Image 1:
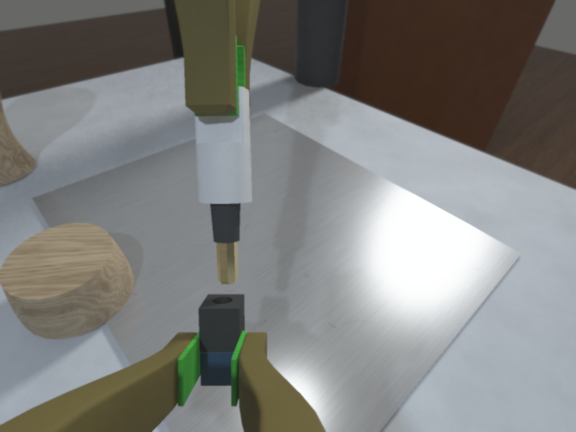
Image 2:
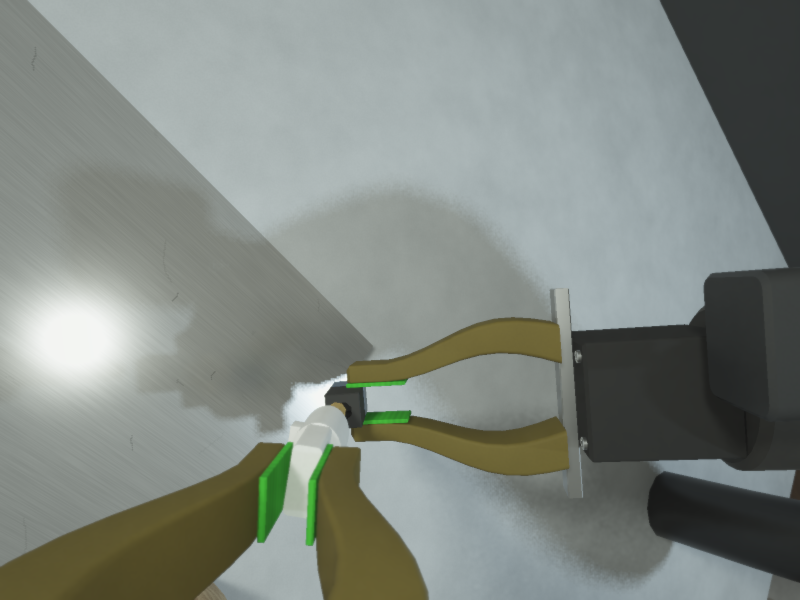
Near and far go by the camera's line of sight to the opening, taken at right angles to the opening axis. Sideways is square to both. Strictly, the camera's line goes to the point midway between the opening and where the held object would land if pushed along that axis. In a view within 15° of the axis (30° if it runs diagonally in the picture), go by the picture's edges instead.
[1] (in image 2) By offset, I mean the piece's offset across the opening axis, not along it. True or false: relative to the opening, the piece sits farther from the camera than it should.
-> False
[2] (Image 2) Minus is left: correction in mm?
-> 2 mm
